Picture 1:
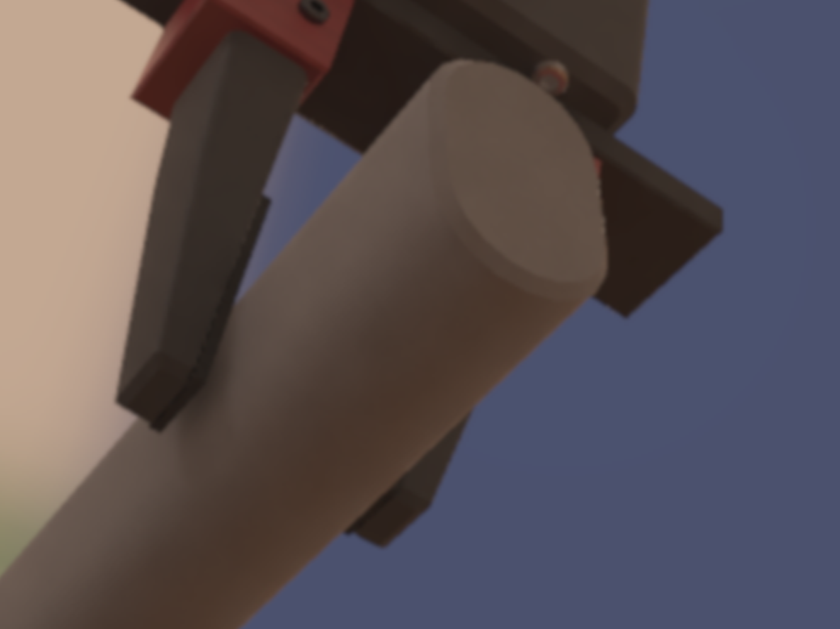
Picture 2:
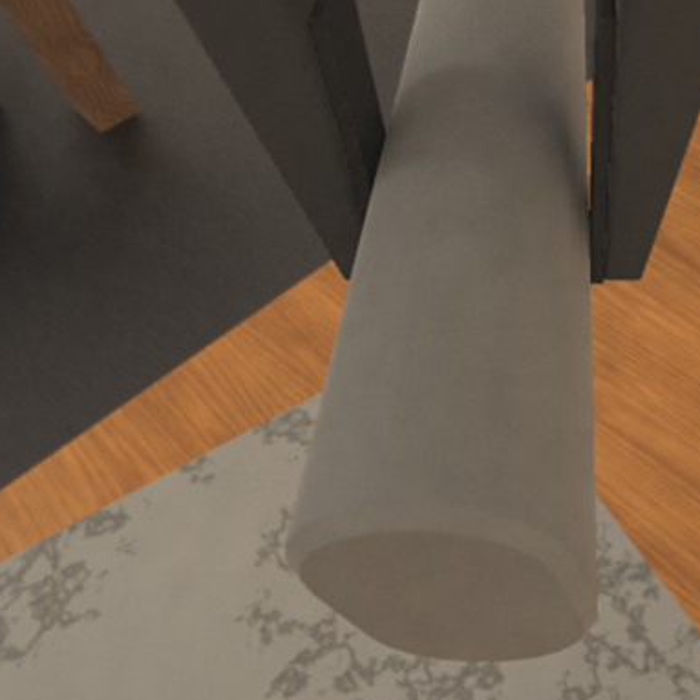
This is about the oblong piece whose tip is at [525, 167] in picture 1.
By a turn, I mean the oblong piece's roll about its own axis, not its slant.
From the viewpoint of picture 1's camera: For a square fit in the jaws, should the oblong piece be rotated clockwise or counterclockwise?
Clockwise
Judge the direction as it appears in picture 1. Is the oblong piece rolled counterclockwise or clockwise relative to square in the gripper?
Counterclockwise
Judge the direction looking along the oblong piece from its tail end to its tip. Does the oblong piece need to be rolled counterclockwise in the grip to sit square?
Yes
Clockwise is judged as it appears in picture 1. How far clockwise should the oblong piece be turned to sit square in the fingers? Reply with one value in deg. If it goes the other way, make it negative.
12
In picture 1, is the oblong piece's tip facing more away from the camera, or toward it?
Toward
